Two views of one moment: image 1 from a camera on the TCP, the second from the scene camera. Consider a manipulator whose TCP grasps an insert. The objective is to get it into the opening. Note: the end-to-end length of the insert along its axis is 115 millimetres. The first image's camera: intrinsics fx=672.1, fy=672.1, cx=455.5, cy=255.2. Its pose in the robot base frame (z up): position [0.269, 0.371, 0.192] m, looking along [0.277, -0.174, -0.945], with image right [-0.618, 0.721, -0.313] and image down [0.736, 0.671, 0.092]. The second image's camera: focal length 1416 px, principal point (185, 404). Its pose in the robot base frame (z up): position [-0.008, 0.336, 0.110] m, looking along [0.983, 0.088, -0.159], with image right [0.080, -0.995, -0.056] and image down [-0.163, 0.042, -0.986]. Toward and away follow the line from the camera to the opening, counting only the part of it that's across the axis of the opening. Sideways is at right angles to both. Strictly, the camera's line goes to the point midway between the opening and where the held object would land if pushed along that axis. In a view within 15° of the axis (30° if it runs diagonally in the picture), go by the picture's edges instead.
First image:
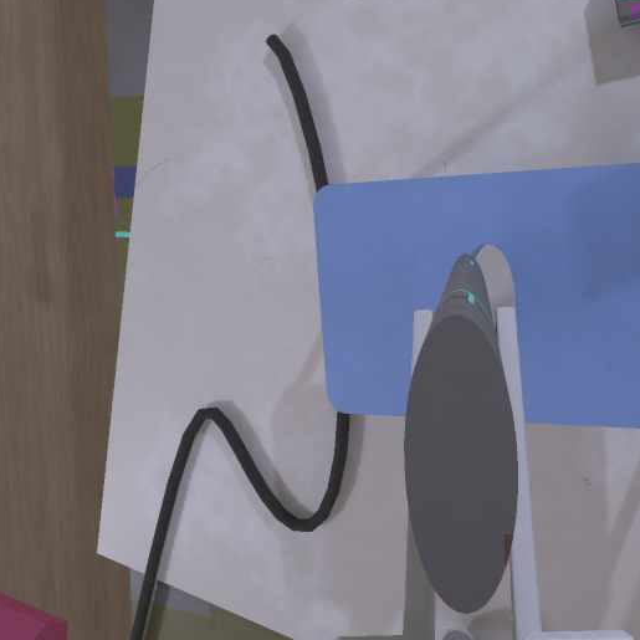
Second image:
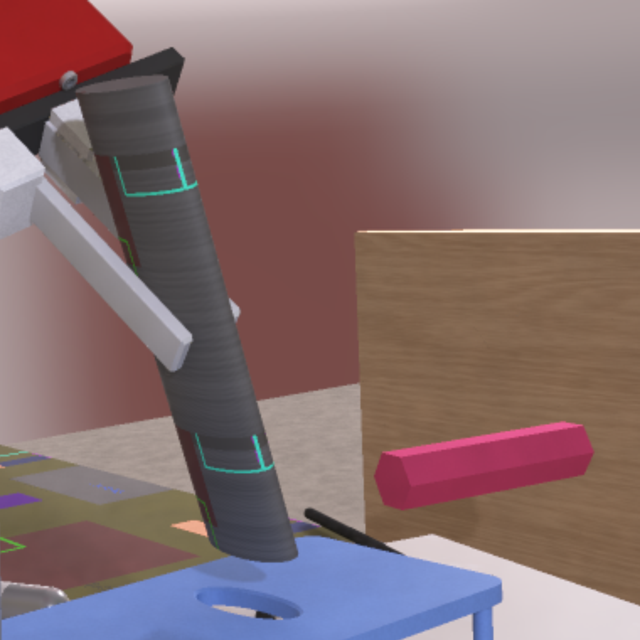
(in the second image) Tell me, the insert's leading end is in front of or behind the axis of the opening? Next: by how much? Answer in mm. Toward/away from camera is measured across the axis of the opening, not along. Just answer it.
Behind, 1.3 mm

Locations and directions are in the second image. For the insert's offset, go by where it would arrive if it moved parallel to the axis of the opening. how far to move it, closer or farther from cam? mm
closer, 1.3 mm

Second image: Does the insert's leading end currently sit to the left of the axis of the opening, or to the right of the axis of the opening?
Right

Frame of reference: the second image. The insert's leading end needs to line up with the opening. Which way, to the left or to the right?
Left

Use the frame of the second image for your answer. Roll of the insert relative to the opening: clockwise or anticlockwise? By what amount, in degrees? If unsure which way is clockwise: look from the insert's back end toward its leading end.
Clockwise, 1 degree

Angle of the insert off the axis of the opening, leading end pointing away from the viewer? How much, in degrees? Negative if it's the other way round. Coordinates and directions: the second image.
12

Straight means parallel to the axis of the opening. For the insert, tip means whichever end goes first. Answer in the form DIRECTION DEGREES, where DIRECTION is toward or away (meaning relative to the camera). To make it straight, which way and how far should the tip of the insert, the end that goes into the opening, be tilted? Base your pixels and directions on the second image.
toward 12

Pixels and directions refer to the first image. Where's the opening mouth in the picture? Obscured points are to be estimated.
(490, 303)

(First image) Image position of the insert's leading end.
(467, 309)

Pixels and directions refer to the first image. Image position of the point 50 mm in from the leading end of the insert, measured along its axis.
(466, 344)

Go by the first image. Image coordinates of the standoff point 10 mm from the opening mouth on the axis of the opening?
(480, 308)

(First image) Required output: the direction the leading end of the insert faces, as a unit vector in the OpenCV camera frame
[0.02, -0.06, 1.00]

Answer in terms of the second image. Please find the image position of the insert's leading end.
(252, 545)

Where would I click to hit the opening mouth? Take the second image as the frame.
(246, 602)

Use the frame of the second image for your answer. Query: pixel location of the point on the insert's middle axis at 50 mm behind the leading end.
(199, 359)

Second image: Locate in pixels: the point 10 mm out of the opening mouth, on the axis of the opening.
(244, 562)

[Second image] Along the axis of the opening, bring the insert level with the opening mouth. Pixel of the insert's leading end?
(255, 600)

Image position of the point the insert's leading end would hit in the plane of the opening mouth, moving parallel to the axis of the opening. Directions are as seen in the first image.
(482, 301)
